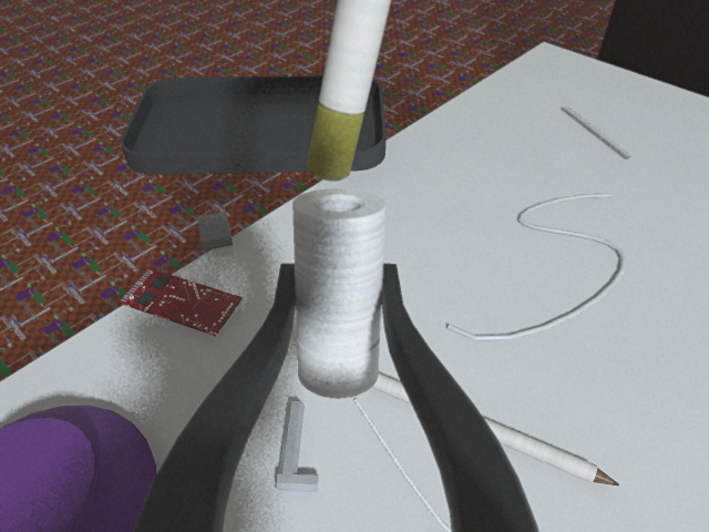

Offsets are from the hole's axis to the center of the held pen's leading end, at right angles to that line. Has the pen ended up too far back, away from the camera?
No
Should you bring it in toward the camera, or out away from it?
Out away from it
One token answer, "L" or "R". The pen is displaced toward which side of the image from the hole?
L
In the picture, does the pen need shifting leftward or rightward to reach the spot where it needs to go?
It needs shifting rightward.
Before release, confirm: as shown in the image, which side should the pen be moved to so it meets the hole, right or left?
Right
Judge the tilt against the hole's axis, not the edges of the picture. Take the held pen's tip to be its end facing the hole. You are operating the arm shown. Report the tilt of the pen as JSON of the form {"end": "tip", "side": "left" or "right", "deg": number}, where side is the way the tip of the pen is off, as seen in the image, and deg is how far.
{"end": "tip", "side": "left", "deg": 11.3}
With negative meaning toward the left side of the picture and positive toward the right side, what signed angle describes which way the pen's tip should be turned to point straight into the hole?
+11.3°
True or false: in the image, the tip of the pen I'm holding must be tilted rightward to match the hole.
True
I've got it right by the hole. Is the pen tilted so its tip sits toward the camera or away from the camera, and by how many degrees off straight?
Tip away from the camera, 9.4°
